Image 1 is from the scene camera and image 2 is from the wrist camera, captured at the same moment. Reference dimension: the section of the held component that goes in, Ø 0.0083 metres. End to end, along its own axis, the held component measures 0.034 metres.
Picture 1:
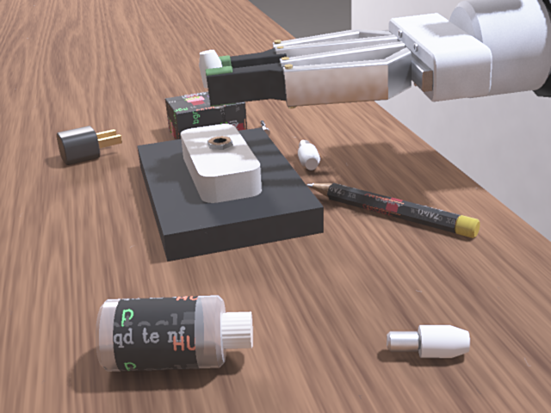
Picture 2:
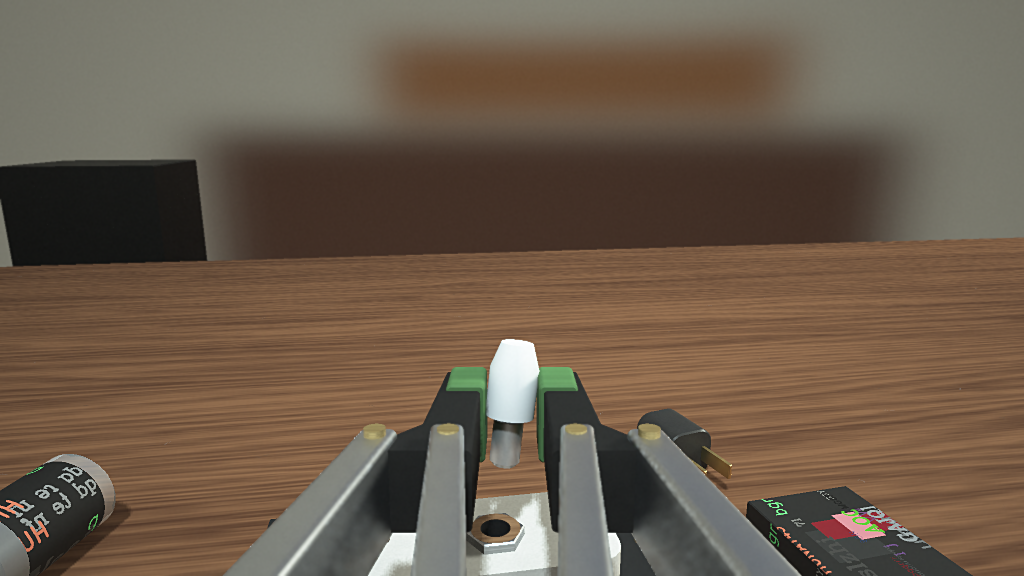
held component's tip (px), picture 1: [219, 106]
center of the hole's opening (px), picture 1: [219, 140]
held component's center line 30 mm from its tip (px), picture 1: [208, 58]
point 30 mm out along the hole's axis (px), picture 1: [215, 94]
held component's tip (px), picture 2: [503, 464]
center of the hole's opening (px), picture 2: [495, 528]
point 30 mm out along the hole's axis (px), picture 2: [494, 431]
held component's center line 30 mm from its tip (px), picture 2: [515, 357]
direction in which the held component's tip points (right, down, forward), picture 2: [-0.11, 0.99, 0.10]
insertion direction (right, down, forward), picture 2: [0.00, 0.97, 0.24]
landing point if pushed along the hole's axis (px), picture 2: [504, 531]
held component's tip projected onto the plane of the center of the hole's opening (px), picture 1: [222, 138]

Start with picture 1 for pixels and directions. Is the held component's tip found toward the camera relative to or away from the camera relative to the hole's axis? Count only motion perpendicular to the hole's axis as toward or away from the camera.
away

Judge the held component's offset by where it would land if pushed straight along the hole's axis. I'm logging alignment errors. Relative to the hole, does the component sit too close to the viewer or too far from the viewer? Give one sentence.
It sits too far from the viewer.

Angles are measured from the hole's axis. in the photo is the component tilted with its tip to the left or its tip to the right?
right

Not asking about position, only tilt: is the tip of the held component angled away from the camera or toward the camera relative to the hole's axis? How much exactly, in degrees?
toward, 6.3 degrees

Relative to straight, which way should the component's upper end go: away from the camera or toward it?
Its upper end should go toward the camera.

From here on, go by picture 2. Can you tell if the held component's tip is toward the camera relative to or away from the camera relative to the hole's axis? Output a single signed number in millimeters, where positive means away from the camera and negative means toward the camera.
-2

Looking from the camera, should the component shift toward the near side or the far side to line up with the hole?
Far side
